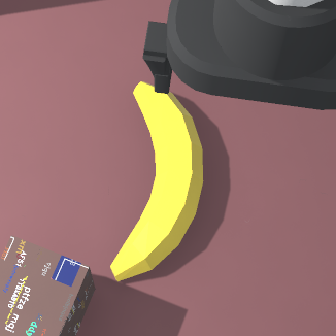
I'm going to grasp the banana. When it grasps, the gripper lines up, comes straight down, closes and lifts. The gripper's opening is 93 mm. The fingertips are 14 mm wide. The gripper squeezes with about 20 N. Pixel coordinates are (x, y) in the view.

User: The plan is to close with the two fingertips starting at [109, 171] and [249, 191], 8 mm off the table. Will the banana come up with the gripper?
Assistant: Yes.
